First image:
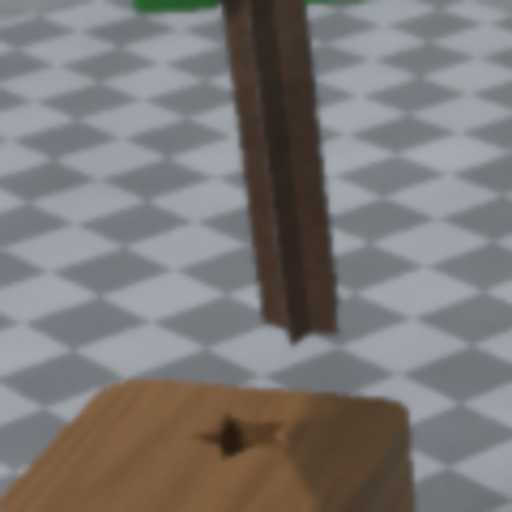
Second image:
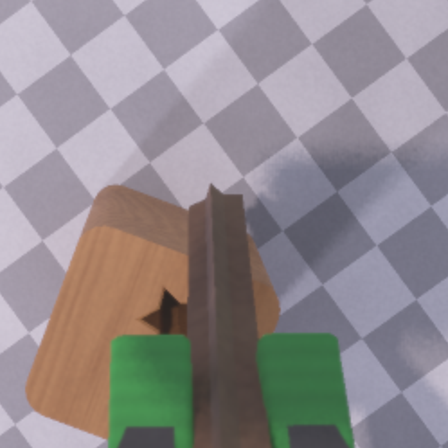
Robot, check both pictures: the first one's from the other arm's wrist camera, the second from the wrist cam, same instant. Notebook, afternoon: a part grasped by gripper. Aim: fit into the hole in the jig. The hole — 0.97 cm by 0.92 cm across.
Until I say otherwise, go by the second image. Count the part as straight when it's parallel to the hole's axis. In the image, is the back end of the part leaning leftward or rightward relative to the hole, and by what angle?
Leftward, 2°
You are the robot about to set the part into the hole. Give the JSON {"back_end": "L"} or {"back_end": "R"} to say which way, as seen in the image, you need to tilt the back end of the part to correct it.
{"back_end": "R"}
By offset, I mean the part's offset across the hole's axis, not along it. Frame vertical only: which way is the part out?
Toward the top
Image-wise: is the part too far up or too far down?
Too far up
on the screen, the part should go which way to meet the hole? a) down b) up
a
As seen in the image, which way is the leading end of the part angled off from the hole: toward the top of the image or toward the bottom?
top
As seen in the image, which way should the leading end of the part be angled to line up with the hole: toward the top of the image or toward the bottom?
bottom
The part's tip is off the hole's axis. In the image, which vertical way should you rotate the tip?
Down
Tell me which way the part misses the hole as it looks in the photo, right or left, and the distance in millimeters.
Right, 6.3 millimeters
